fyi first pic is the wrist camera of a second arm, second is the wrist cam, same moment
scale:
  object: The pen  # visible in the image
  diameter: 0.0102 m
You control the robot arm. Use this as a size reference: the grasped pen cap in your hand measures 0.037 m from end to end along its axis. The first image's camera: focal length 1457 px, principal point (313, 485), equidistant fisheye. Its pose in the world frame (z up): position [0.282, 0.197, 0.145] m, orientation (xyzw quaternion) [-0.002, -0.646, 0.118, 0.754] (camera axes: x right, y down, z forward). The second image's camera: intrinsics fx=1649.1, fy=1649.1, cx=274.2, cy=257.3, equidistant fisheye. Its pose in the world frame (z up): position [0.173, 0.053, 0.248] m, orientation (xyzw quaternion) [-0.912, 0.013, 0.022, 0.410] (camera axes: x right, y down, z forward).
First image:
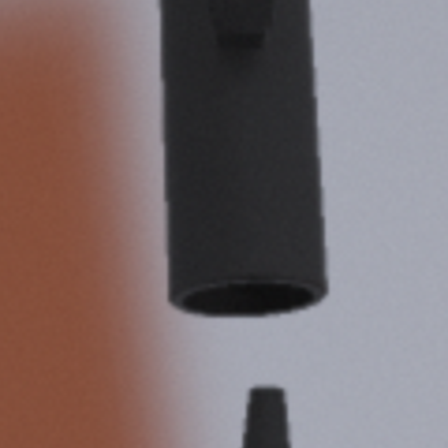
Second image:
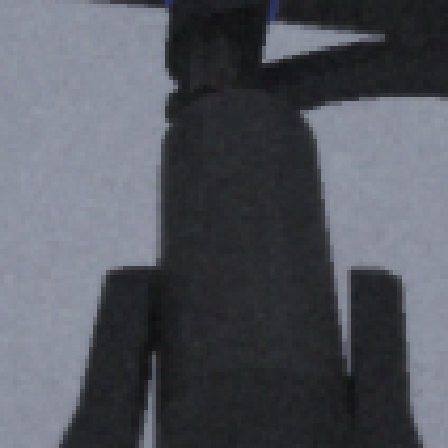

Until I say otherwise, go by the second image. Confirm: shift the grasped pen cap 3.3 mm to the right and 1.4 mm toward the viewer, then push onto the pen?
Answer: No. That move goes the wrong way. Tilt the grasped pen cap's tail end 5° to the left and 4° toward the viewer, pivoting on its leading end. Shift the grasped pen cap 3.3 mm to the left and 1.4 mm toward the viewer. Then push it straight on.
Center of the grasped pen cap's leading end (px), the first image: (248, 299)
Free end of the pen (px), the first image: (267, 391)
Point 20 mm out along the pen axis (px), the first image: (271, 173)
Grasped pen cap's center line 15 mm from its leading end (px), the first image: (240, 132)
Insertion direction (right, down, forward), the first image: [-0.01, 0.98, -0.20]
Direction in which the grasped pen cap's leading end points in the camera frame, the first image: [0.06, 0.99, -0.12]
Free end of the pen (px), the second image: (206, 101)
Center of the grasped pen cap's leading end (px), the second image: (238, 156)
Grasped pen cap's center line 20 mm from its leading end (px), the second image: (246, 294)
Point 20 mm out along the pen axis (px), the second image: (190, 210)
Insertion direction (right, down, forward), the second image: [0.03, -0.51, 0.86]
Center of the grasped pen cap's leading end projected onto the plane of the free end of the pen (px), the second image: (242, 120)
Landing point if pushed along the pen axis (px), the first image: (246, 380)
